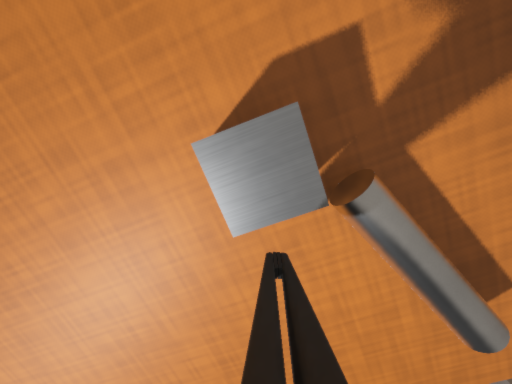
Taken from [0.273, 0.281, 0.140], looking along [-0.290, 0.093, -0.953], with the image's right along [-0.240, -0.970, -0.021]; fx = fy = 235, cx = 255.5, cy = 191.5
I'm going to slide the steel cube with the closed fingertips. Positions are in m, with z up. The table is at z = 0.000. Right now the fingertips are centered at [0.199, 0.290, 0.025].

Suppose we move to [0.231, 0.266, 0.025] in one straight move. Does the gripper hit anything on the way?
Yes

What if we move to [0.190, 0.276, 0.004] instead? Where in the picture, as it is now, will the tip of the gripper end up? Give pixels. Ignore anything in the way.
[298, 245]

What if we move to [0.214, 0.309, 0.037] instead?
[234, 250]

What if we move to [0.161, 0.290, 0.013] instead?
[287, 295]

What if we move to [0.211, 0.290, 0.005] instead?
[270, 221]
